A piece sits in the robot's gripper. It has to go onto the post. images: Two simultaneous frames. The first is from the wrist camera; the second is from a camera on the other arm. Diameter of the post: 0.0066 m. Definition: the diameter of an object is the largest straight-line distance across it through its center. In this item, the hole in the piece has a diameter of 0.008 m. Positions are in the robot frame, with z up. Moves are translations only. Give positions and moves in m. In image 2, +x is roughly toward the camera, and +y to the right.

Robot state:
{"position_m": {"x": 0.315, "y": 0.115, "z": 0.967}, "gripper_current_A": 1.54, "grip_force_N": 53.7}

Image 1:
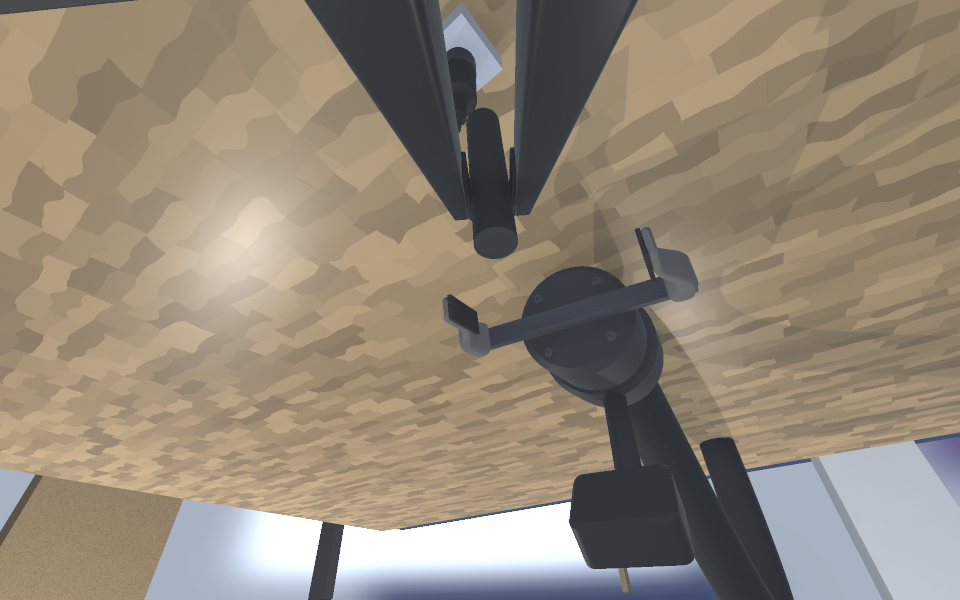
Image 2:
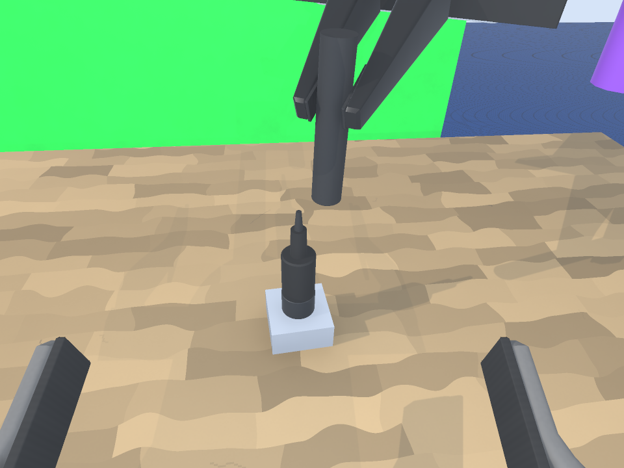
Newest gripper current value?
1.54 A
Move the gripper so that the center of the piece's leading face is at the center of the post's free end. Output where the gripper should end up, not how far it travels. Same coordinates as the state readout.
{"x": 0.316, "y": 0.106, "z": 0.962}
